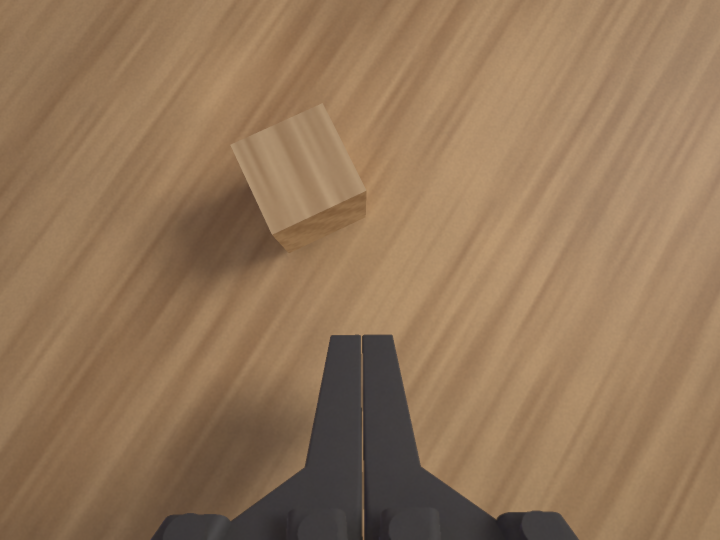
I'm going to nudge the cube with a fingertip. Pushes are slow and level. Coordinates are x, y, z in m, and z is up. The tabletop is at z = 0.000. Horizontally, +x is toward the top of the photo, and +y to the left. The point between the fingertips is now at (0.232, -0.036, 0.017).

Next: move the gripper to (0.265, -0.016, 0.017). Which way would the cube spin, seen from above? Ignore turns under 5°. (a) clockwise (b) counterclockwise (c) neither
a

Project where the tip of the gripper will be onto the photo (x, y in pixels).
(269, 213)

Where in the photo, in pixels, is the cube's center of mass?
(304, 184)

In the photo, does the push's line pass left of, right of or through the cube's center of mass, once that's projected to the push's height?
Left of it
